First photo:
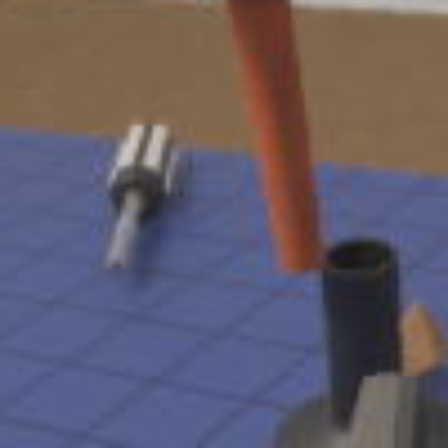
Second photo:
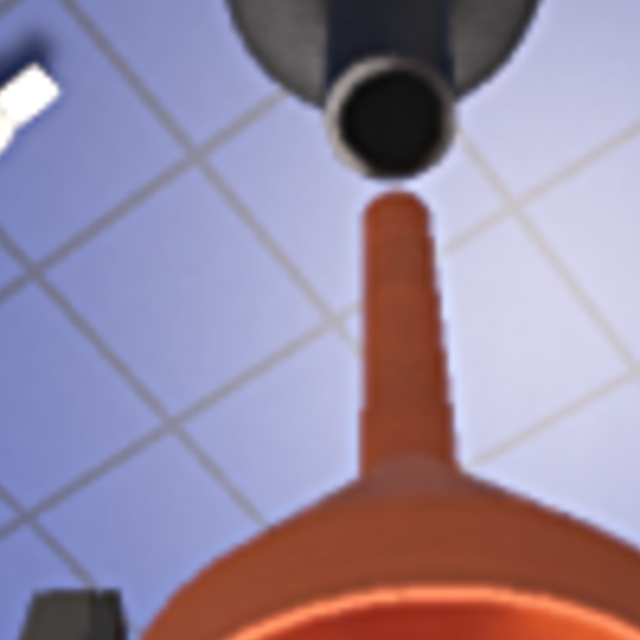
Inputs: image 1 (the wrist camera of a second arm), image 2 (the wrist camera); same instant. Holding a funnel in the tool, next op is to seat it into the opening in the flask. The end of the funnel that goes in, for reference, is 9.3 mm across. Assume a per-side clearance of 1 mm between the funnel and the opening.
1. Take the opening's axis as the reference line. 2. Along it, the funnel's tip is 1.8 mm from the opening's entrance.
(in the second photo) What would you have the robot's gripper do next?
Tilt the funnel's tail end 4.1° to the near side, pivoting on its tip. Shift the funnel 0.0104 m to the near side. Then guide it straight in.
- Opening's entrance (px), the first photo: x=358, y=256
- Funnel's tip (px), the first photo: x=303, y=262
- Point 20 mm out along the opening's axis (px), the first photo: x=352, y=147
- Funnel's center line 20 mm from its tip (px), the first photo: x=285, y=154
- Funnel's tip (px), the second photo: x=396, y=220
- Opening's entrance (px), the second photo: x=391, y=120
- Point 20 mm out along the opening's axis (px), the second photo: x=396, y=213
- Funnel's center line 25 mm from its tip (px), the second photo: x=403, y=360
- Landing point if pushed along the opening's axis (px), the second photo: x=395, y=212
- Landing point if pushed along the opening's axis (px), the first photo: x=304, y=271
